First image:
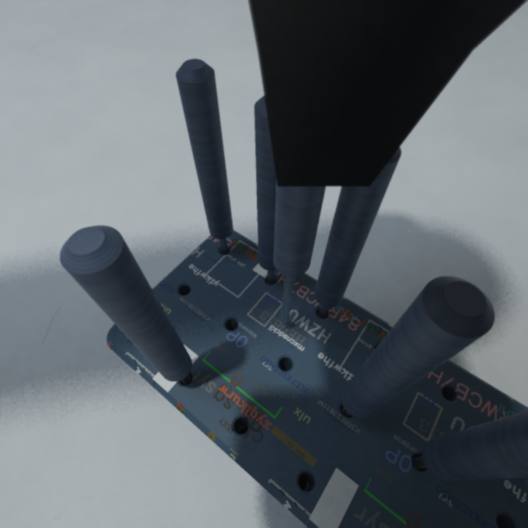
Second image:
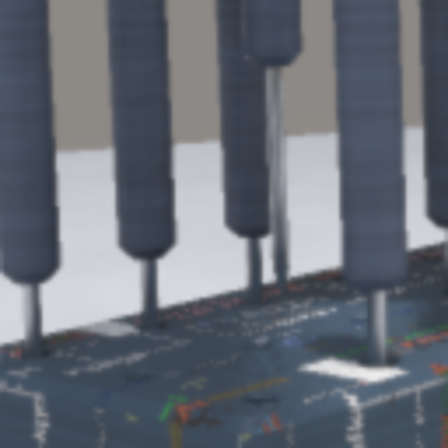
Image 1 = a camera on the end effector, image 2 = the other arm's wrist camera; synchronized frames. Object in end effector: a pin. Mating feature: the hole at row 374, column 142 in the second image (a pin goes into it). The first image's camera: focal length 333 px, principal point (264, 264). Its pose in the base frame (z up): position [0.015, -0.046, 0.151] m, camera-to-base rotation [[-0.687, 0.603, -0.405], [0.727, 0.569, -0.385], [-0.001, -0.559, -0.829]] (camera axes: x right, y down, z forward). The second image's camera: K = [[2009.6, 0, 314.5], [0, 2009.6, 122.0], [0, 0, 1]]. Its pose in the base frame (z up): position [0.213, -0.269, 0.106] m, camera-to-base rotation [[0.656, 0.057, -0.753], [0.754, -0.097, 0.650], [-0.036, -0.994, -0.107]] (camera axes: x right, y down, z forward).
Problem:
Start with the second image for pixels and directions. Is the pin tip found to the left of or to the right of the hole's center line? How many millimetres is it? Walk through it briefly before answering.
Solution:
Tip at (282, 293), hole at (142, 374)
Gap along the axis ≈ 3.8 mm
Pushed straight in, it lands at (283, 318)
Its miss has a component of 142.7 px to the right
Scale that way ≈ 6.83 px/mm
Offset = 142.7 / 6.83 = 20.9 mm
Answer: Right, 20.9 mm
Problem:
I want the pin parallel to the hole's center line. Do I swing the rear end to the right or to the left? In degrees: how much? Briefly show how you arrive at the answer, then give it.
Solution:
Tip at (282, 293)
30 mm back along its center line: (274, 101)
If it were straight, that would be at (274, 101)
The difference has a component of 0.0 px to the left
At about 6.51 px/mm, that's 0.0 / 6.51 = 0.0 mm
Its rear end leans asin(0.0 / 30) = 0° that way
Answer: 0 deg
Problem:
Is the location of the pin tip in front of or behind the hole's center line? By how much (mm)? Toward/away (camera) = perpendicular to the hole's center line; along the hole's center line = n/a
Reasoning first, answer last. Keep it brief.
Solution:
The second image: tip at (282, 293), hole at (142, 374)
The first image: tip at (284, 323), hole at (184, 289)
Let g be the gap along the axis, d the offset away from the second image's camera, and s the offset to the right in the second image
s ≈ 20.9 mm
In the second image it looks 11.2 mm out along the axis: 0.97 g + 0.23 d - 0.01 s = 11.2
In the first image it looks 26.3 mm across the axis (right is positive): 0.96 d - 0.29 s = 26.3
Solving: g = 3.8 mm, d = 33.7 mm
Answer: Behind, 33.7 mm
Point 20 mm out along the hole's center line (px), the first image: (171, 258)
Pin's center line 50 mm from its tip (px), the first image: (295, 227)
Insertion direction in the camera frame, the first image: [0.00, 0.56, 0.83]
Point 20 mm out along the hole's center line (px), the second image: (135, 231)
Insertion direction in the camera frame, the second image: [0.04, 0.99, 0.11]
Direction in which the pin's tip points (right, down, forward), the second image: [0.04, 0.99, 0.11]
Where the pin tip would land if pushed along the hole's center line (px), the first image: (283, 328)
